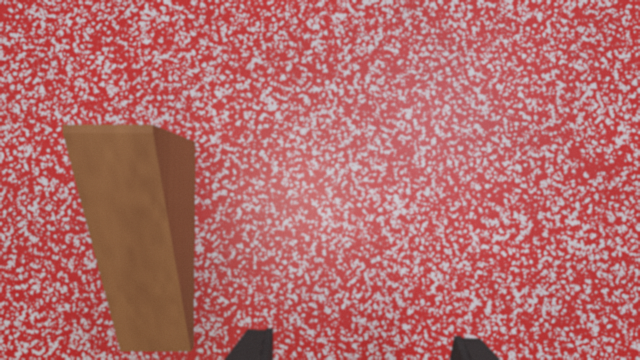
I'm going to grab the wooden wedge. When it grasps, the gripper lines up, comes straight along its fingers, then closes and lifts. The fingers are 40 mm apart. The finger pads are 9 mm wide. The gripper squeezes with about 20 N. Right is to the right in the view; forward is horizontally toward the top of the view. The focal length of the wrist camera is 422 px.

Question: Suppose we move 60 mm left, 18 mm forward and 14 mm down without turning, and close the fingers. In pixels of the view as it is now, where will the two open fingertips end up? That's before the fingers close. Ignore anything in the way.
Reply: [51, 251] and [203, 257]

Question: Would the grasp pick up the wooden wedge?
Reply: No.

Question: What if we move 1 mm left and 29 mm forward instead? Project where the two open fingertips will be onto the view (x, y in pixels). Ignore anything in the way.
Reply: [268, 212] and [443, 218]

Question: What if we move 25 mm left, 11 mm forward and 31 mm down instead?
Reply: [203, 268] and [336, 273]
